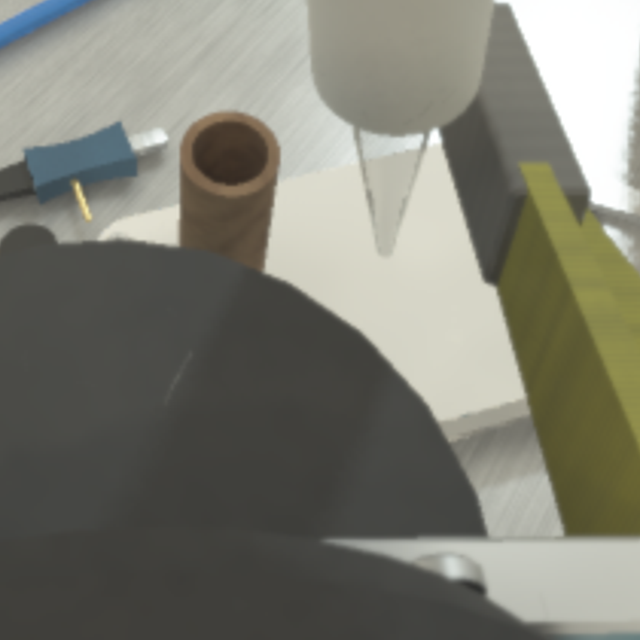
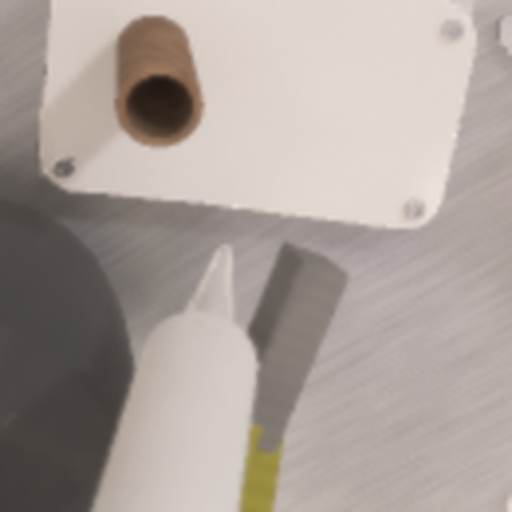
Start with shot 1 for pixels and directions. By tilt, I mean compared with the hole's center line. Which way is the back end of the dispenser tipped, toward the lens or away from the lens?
Toward the lens
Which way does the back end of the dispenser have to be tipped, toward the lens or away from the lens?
Away from the lens
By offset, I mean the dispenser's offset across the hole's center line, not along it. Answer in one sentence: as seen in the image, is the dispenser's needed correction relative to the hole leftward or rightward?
Its needed correction is leftward.
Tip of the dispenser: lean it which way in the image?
Left
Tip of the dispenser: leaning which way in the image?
Right
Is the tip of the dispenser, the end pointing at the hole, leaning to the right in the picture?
Yes
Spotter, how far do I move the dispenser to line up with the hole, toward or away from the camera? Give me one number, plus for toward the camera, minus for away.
-13.3 mm
